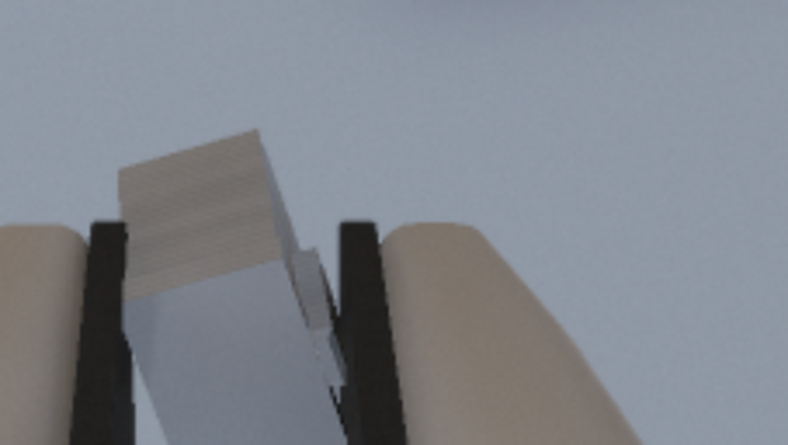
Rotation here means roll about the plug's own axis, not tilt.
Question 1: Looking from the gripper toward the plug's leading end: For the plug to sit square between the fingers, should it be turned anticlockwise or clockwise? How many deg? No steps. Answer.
16.2° clockwise

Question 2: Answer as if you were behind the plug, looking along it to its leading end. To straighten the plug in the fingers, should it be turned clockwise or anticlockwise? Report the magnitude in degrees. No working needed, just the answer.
16.2° clockwise
